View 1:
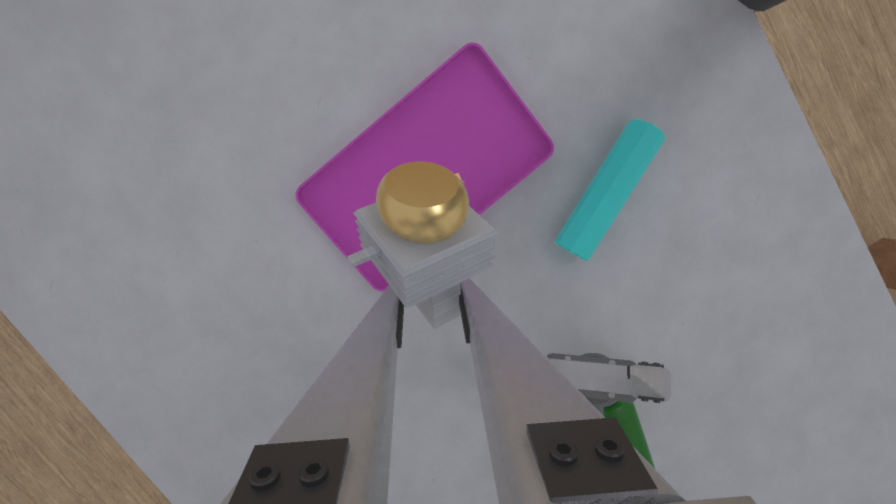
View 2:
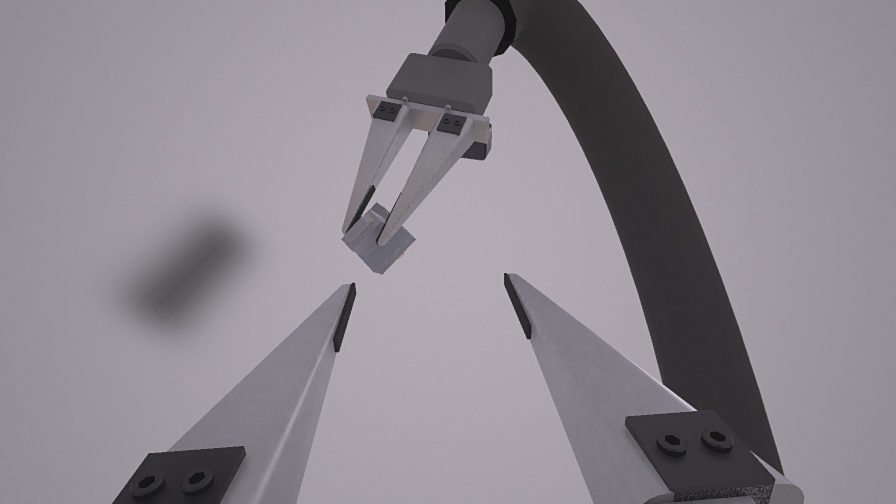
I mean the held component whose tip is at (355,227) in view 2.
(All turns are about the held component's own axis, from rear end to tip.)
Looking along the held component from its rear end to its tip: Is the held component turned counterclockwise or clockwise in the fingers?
counterclockwise
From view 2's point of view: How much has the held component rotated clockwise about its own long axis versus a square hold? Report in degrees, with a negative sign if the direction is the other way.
28
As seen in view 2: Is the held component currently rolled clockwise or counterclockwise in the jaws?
clockwise
